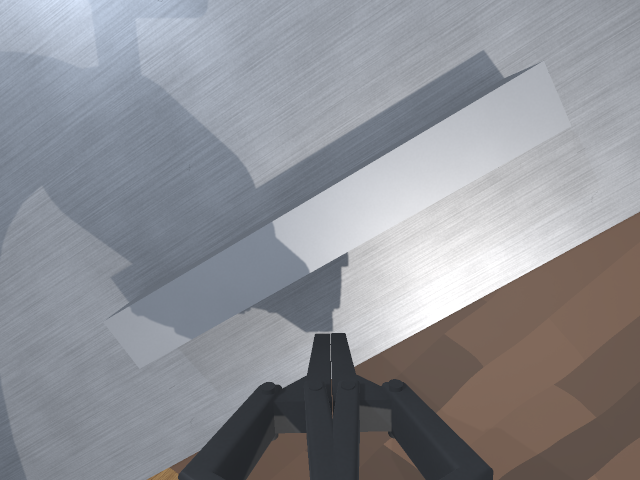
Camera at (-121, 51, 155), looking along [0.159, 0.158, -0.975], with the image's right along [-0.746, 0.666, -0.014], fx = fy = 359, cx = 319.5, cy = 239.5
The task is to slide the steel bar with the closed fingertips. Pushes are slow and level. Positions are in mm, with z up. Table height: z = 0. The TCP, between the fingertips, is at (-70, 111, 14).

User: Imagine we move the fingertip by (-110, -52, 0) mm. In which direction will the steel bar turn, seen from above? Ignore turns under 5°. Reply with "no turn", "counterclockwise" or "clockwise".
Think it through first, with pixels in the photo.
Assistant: The push goes from (330, 345) to (466, 62).
In the photo, it goes mostly up.
The center of mass is at (321, 224).
The push's line passes right of the center of mass.
Pushing up, right of the center of mass, turns it counterclockwise.
Answer: counterclockwise

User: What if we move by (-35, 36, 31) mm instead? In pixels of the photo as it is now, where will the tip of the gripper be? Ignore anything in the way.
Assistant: (477, 401)

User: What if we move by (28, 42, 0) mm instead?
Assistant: (345, 443)
